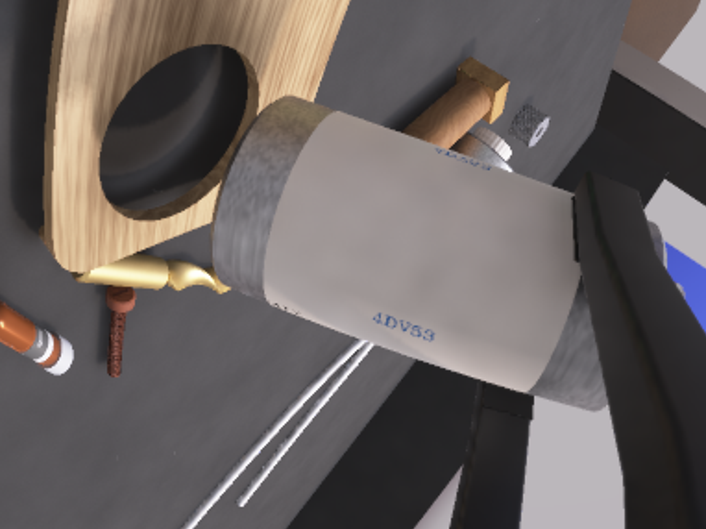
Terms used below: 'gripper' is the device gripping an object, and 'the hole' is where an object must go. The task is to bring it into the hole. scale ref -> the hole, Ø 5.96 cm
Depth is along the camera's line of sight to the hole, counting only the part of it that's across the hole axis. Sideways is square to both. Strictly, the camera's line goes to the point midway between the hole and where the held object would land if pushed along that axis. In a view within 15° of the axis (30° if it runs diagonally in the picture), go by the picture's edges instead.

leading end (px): (255, 189)
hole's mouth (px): (184, 137)
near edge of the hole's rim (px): (131, 87)
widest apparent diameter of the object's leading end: 187 px
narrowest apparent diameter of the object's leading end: 62 px
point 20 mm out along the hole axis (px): (223, 173)
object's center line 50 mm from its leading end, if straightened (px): (389, 299)
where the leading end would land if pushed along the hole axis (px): (196, 136)
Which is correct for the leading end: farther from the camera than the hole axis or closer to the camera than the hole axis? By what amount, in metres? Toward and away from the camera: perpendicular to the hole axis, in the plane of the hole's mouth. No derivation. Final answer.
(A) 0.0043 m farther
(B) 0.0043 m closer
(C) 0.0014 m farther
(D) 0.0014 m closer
A
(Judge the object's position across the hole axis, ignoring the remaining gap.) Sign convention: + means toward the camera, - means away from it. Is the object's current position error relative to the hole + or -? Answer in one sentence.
The error is -.
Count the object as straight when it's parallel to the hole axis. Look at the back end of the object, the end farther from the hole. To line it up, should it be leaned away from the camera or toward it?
Toward it
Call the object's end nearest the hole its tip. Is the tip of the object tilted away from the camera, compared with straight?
No
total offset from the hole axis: 0.0052 m
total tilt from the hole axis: 22 degrees
